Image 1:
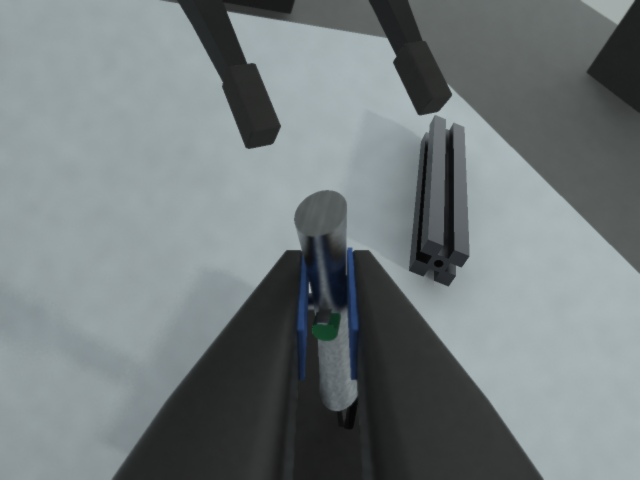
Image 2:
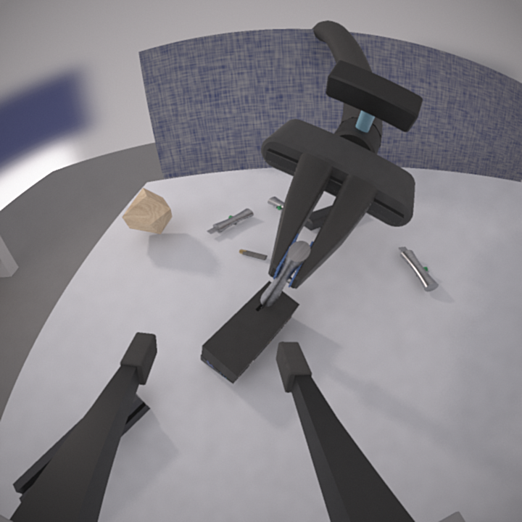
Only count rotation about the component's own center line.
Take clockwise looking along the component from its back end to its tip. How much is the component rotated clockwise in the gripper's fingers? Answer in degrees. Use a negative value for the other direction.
+9
